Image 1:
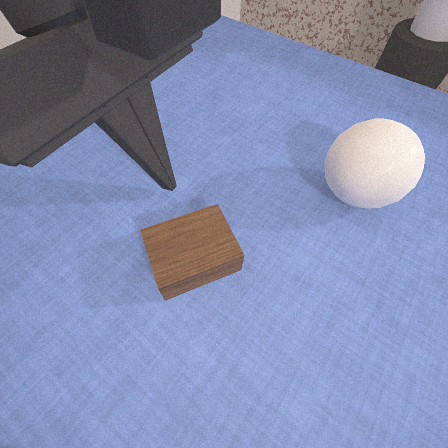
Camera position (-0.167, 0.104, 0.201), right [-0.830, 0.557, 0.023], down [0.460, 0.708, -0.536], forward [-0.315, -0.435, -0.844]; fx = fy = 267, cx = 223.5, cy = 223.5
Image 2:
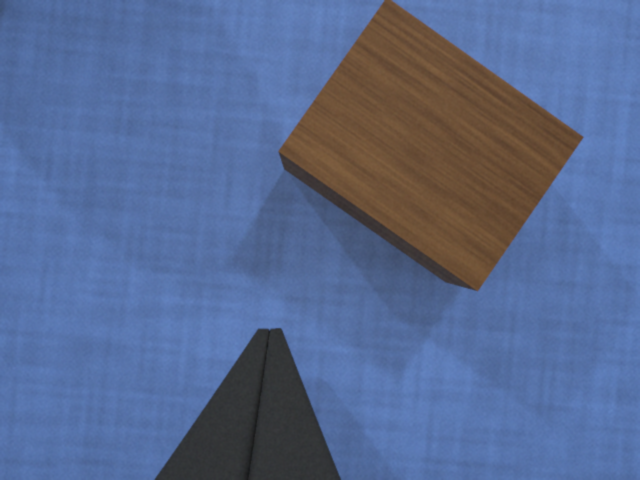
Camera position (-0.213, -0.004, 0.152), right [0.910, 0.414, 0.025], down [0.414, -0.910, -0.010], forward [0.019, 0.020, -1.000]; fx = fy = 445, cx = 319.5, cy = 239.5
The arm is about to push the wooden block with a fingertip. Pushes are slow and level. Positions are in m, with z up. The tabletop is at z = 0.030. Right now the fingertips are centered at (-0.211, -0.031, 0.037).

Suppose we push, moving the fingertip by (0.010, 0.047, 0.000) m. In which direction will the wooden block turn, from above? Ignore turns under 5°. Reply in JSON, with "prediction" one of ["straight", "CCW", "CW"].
{"prediction": "straight"}

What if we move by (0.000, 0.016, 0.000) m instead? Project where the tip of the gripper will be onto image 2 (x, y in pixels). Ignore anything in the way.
(296, 289)

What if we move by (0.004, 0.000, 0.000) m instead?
(283, 351)
